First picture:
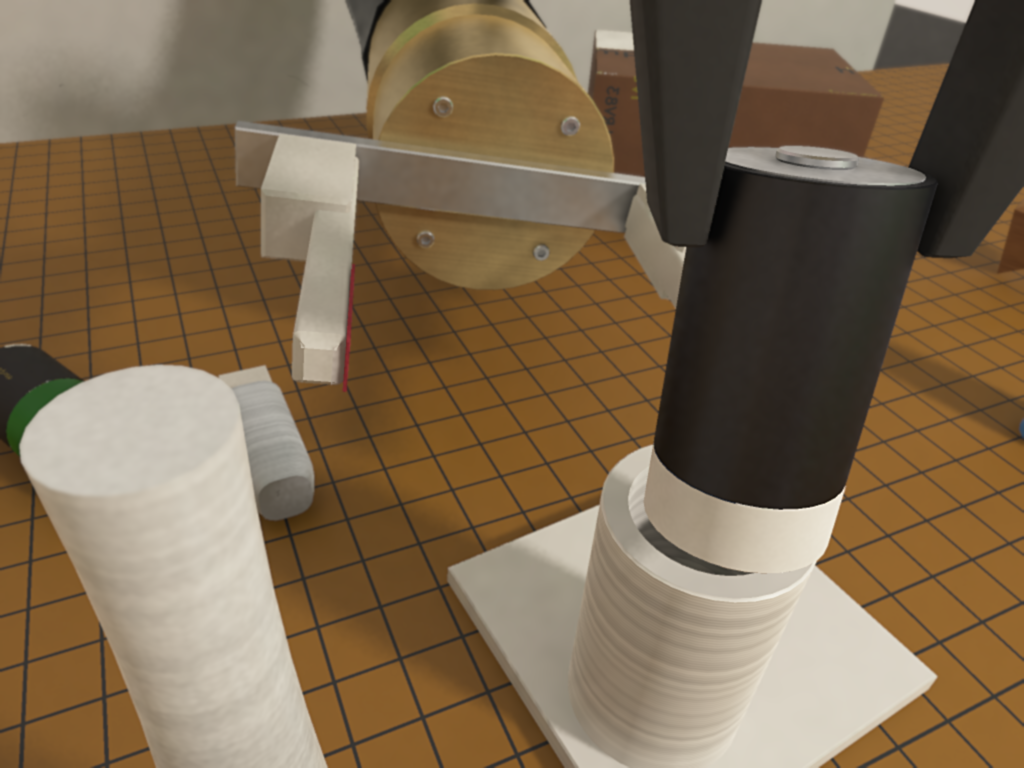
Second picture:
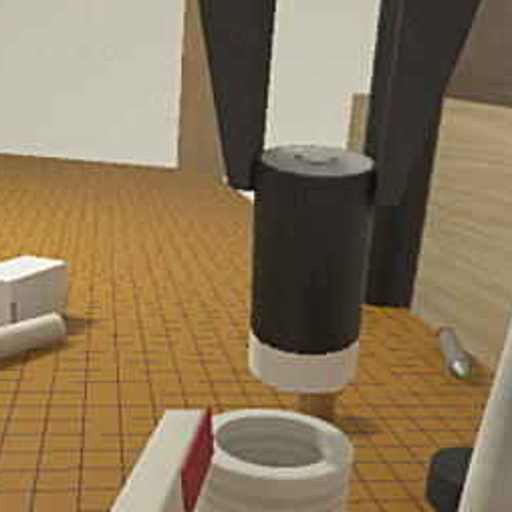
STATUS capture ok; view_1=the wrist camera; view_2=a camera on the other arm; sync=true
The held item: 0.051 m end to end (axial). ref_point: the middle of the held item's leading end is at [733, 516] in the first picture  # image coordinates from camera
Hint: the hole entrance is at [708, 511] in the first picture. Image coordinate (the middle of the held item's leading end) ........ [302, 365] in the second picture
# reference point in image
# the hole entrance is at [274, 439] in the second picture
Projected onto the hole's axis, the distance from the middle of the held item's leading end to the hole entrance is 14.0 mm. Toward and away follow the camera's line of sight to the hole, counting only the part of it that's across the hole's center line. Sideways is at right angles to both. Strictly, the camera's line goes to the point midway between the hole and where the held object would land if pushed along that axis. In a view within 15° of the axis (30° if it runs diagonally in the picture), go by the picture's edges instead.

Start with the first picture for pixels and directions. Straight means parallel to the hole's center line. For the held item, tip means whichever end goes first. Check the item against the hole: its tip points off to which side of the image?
Right
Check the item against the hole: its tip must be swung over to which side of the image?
Left
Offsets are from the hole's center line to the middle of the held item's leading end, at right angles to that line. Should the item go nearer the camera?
No
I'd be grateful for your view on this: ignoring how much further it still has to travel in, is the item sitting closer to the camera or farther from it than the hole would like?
closer
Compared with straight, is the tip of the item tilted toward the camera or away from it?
The tip is tilted 11° toward the camera.
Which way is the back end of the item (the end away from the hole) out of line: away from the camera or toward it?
Away from the camera
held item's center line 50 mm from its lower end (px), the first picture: [815, 163]
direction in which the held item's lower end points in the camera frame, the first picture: [-0.06, 0.90, 0.43]
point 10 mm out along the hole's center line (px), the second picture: [278, 399]
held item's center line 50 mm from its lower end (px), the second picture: [317, 159]
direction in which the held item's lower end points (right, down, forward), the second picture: [-0.06, 0.87, 0.50]
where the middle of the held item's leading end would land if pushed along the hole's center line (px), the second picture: [296, 418]
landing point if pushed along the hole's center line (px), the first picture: [711, 578]
